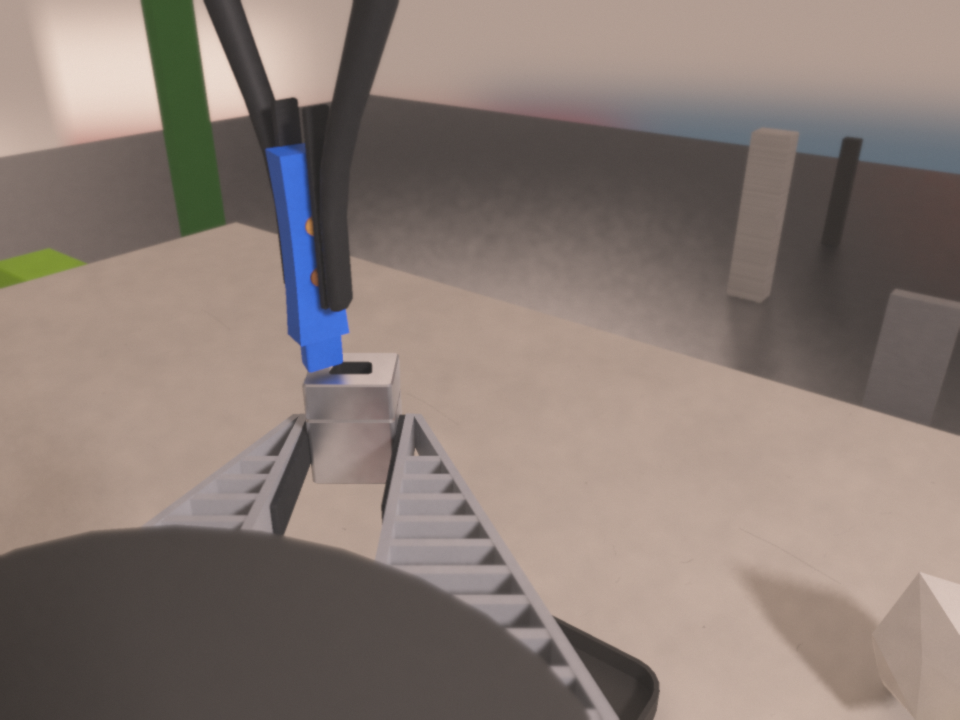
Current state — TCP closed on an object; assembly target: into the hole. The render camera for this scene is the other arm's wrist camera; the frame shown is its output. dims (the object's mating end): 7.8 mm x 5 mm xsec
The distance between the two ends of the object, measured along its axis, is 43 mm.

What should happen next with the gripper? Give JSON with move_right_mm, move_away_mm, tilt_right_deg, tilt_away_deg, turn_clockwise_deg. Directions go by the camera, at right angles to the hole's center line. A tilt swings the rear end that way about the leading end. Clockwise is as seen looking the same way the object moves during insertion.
{"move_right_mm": 6.0, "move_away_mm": -0.2, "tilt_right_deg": 0, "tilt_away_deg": 3, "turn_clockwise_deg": 35}
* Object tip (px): (321, 363)
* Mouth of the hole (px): (352, 367)
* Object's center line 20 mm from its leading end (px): (312, 271)
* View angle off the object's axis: 61 degrees
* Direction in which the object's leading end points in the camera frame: [-0.01, 0.87, 0.49]
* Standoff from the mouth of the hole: 2 mm
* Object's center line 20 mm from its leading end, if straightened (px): (312, 269)
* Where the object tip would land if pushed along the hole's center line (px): (322, 370)
